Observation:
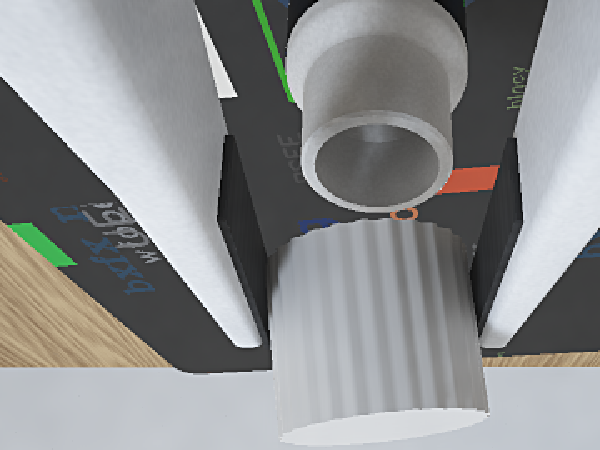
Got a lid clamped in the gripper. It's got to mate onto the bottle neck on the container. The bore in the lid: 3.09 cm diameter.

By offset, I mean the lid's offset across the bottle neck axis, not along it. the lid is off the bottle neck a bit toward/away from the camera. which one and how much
toward, 9 mm
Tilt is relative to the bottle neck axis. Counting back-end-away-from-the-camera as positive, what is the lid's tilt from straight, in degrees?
9 degrees
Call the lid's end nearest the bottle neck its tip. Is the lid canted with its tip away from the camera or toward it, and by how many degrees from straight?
Tip toward the camera, 9°
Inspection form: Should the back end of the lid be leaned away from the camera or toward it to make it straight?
The back end should be leaned 9° toward the camera.
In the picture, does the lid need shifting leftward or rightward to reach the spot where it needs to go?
It needs shifting rightward.
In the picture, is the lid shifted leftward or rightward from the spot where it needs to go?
It's shifted leftward.
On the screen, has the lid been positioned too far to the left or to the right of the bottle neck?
It has been positioned too far to the left.
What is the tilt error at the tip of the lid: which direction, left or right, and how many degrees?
Left, 6°
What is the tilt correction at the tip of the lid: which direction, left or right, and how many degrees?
Right, 6°
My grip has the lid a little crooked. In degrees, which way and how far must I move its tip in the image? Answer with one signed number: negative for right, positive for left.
-6°
